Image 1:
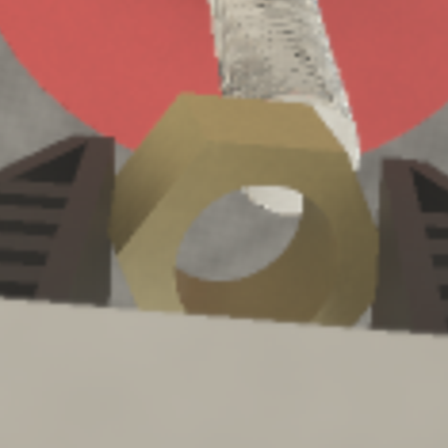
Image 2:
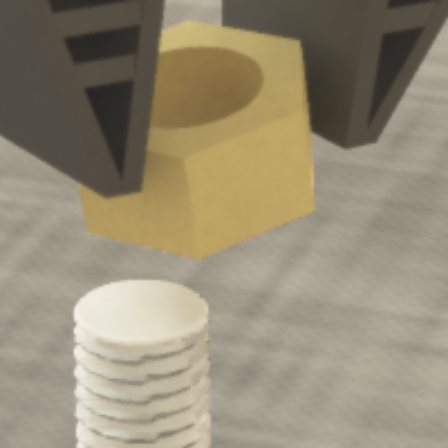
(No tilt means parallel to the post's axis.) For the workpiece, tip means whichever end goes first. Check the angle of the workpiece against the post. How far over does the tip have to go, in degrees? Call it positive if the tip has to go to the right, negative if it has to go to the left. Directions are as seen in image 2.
-7°

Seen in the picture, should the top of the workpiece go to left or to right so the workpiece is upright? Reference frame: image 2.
right

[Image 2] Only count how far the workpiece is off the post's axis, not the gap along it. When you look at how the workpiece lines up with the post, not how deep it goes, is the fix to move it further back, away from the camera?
No

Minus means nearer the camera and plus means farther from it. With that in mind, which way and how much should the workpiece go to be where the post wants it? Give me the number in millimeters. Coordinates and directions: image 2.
-4 mm

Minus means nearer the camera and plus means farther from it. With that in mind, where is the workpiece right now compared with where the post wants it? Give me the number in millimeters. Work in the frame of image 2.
+4 mm

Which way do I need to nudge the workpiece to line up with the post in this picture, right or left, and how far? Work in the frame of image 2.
Left, 5 mm

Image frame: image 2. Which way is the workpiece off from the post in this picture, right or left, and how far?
Right, 5 mm

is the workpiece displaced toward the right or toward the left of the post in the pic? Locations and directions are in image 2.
toward the right

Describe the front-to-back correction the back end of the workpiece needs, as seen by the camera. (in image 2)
Leaning away from the camera
